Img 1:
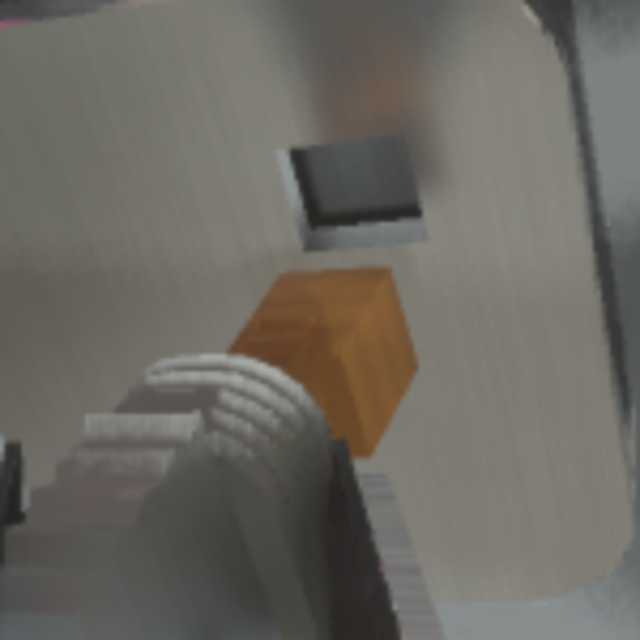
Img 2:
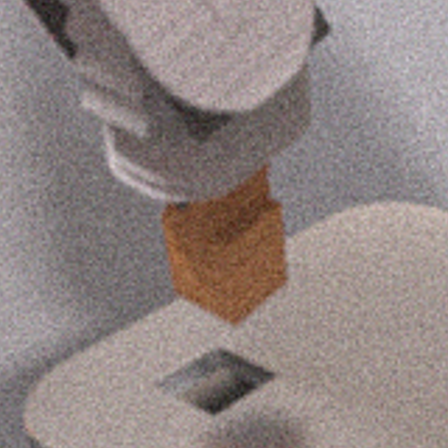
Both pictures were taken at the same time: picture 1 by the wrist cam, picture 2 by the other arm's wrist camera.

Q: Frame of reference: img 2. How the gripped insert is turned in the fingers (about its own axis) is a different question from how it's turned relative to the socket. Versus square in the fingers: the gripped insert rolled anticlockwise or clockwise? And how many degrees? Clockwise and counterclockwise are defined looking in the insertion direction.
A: Anticlockwise, 19 deg
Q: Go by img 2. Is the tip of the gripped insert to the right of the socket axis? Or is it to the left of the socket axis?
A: Right
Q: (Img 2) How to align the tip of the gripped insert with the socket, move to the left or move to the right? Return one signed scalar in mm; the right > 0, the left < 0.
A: -3.8
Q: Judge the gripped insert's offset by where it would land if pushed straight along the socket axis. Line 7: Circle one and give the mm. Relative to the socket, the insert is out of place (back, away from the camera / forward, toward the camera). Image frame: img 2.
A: Back, away from the camera, 3.5 mm
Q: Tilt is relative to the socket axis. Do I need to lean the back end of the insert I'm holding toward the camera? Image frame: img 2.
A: No.
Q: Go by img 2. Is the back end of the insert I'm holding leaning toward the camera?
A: Yes.
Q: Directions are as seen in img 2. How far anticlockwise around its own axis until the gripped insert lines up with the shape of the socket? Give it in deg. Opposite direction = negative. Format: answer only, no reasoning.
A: -4
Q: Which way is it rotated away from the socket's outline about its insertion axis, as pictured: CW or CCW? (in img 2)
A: CCW
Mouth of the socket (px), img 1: [352, 196]
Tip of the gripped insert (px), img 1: [351, 316]
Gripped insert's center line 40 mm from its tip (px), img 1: [176, 607]
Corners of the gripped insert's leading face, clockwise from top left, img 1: [286, 271], [390, 265], [417, 361], [315, 364]
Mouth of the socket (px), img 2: [216, 380]
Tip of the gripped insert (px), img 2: [231, 290]
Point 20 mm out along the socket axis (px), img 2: [196, 252]
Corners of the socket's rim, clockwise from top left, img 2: [152, 385], [219, 345], [279, 375], [213, 417]
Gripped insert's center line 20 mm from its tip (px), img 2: [216, 171]
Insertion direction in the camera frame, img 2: [0.03, 0.81, 0.58]
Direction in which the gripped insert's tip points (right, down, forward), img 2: [-0.02, 0.67, 0.74]
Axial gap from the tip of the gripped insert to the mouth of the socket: 11.8 mm
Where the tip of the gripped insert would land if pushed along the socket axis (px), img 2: [242, 362]
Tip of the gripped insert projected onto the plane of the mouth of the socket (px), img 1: [367, 238]
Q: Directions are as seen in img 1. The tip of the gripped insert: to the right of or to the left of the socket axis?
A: Right
